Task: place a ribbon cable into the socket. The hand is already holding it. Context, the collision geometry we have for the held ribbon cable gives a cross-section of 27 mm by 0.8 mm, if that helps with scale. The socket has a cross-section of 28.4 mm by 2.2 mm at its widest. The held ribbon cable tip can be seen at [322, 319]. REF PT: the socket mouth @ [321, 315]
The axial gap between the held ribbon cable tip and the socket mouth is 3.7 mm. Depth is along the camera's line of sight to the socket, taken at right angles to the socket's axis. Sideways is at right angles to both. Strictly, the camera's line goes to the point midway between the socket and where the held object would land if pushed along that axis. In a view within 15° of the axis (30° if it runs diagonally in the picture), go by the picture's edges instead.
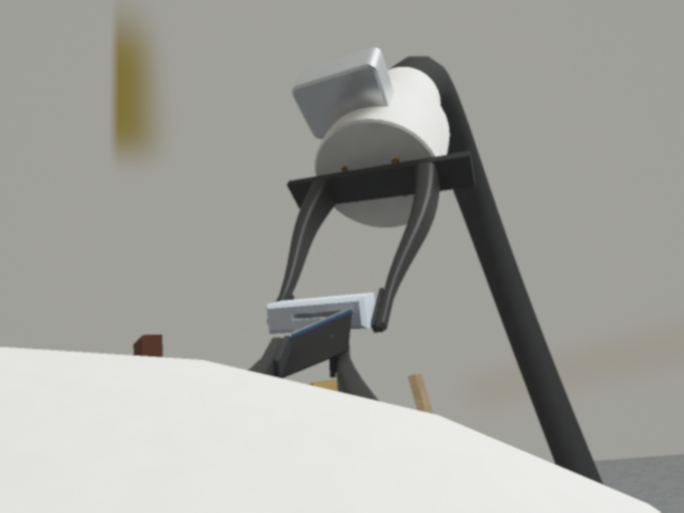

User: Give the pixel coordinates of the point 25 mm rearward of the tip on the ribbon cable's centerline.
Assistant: [315, 338]
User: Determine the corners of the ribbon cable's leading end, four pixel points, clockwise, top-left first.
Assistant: [293, 331], [351, 306], [351, 308], [294, 332]
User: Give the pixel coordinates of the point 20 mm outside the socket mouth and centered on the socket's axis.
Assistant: [299, 322]
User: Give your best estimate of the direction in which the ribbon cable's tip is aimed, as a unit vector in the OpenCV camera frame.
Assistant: [0.05, -0.10, 0.99]
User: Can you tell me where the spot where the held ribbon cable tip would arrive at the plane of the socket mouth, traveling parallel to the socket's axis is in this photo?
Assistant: [326, 318]
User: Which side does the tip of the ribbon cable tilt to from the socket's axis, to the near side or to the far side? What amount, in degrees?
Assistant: 16° to the far side
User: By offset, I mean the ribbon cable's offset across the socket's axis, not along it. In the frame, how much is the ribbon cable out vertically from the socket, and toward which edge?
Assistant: 2 mm, toward the bottom edge
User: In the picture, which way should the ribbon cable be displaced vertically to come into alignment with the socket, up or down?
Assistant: Up
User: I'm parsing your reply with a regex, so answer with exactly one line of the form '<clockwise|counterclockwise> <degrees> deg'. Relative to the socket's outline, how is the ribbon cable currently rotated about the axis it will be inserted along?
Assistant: counterclockwise 16 deg
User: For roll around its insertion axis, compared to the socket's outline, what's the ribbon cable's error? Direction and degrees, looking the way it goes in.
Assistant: Counterclockwise 16°
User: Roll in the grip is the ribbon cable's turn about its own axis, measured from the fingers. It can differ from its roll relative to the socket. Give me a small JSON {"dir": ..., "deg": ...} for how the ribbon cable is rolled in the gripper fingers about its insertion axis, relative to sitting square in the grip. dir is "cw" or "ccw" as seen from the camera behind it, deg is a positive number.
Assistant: {"dir": "ccw", "deg": 23}
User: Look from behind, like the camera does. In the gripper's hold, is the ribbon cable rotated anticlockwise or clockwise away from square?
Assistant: It's rotated anticlockwise by 23 degrees.
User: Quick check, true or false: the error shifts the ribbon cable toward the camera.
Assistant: True
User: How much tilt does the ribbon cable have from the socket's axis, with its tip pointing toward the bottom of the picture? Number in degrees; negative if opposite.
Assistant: -12
